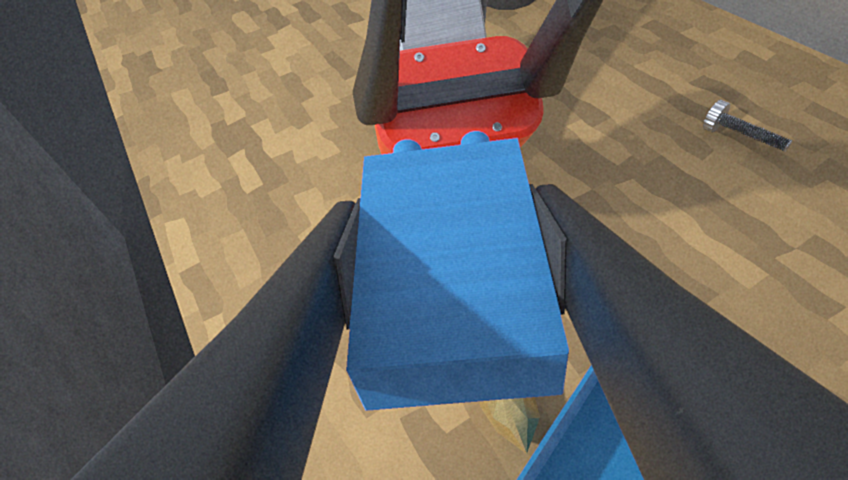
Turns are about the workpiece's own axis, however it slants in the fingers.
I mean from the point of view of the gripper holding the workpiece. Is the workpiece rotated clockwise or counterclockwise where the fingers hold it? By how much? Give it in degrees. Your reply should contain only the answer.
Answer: counterclockwise, 2°
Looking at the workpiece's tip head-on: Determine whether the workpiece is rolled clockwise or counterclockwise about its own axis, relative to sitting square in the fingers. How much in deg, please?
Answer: clockwise, 2°
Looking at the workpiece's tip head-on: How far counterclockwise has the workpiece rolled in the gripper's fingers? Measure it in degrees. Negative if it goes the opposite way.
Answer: -2
